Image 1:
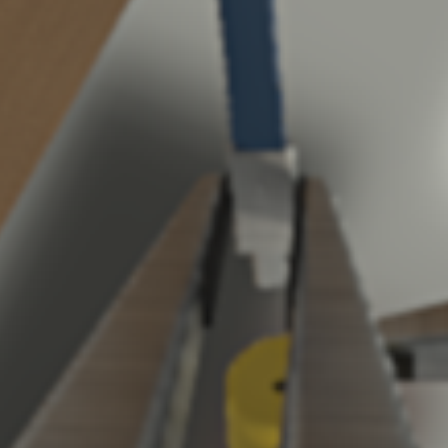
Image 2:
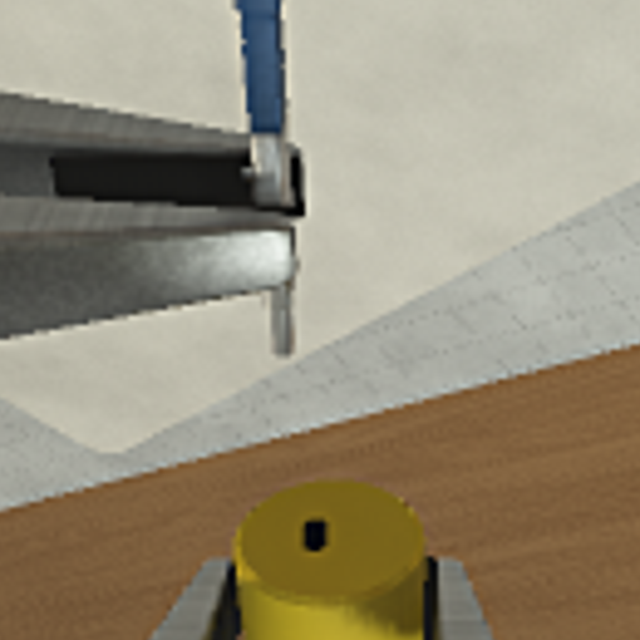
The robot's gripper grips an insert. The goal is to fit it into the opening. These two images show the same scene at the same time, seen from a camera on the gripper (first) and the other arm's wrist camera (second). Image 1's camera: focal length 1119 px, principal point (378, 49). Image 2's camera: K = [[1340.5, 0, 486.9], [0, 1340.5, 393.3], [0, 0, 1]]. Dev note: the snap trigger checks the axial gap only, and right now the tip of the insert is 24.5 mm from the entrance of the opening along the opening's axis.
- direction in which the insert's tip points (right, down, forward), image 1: [0.02, 0.86, 0.50]
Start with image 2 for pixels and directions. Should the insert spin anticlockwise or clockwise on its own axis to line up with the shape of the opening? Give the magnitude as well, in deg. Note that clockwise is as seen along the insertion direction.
Hard to tell from this view: probably between 24.0 degrees clockwise and 8.0 degrees anticlockwise. I'd look again from closer, or from another side.
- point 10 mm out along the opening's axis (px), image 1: (288, 342)
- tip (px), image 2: (284, 345)
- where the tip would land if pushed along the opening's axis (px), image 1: (276, 396)
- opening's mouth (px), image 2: (315, 534)
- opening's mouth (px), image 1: (289, 386)
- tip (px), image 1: (271, 282)
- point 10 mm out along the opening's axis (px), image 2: (310, 466)
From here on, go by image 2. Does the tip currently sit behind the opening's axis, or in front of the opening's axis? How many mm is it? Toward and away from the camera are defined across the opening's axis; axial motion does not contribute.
behind, 2.3 mm
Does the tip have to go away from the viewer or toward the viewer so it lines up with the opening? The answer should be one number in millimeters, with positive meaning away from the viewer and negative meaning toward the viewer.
-2.3
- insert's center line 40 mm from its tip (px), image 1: (251, 54)
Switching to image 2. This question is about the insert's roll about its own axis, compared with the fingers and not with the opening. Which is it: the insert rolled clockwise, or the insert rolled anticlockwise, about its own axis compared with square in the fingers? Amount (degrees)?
Can't tell exactly from this view: somewhere between 17.0 degrees clockwise and 15.0 degrees anticlockwise. A closer look or another angle would help.
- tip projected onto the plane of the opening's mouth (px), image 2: (297, 523)
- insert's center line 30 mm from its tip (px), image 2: (265, 69)
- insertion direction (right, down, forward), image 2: [-0.03, 0.82, 0.58]
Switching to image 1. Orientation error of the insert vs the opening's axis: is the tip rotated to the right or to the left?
right
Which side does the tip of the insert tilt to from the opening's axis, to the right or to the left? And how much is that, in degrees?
right, 2.2 degrees
